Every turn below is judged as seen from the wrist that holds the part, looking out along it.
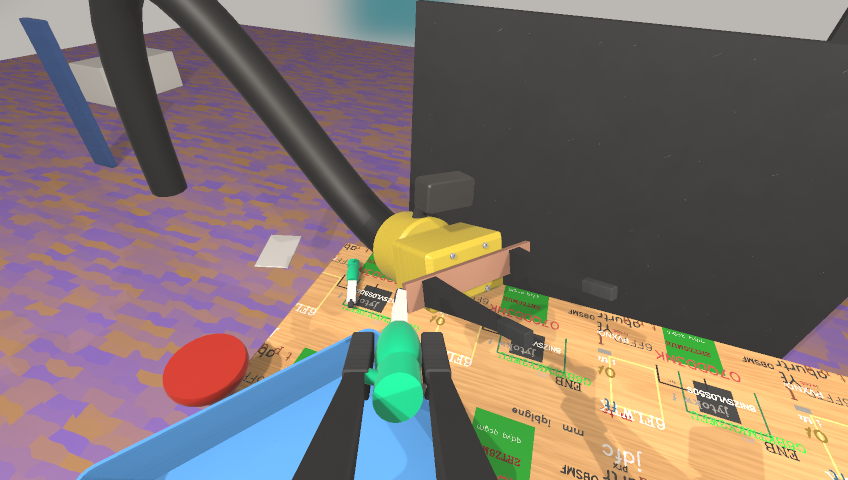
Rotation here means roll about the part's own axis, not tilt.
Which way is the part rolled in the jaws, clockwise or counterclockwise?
Clockwise
